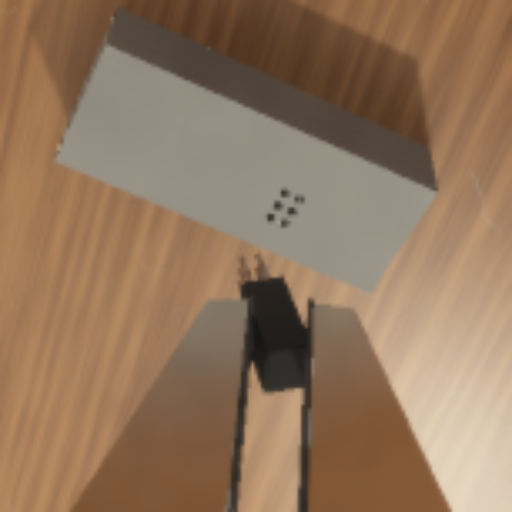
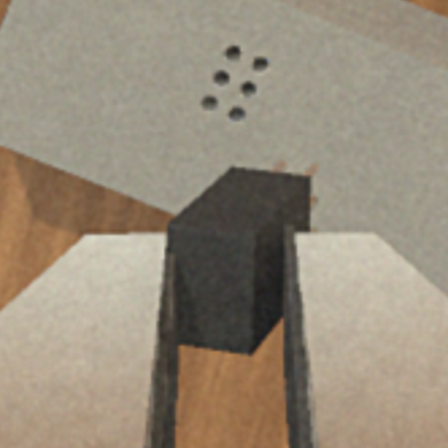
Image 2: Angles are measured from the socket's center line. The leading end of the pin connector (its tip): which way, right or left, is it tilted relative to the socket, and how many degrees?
Right, 17°

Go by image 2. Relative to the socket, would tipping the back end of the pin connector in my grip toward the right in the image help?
Yes

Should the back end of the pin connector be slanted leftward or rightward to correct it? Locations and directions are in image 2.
It should be slanted rightward.

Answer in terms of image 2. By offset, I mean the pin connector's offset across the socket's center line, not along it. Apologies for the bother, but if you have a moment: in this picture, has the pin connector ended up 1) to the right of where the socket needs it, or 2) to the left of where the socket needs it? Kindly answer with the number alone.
1

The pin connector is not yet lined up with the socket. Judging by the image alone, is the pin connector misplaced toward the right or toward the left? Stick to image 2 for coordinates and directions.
Toward the right

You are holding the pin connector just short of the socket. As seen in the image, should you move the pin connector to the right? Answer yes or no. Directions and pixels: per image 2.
No

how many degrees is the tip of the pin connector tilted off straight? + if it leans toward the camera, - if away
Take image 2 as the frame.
-8°

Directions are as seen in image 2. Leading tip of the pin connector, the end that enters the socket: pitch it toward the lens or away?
Toward the lens

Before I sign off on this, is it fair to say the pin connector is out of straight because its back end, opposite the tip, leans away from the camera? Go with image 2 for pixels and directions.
No

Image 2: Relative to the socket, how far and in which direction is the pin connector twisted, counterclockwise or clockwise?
It's twisted 24° counterclockwise.

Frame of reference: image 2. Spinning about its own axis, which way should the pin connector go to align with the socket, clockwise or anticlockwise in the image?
It should go clockwise.

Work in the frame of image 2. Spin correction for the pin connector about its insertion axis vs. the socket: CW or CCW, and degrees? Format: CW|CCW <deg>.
CW 24

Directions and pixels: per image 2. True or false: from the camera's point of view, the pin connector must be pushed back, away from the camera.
False

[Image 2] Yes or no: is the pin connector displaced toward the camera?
No

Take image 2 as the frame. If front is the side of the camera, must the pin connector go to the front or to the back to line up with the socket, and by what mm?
To the front, 1 mm.
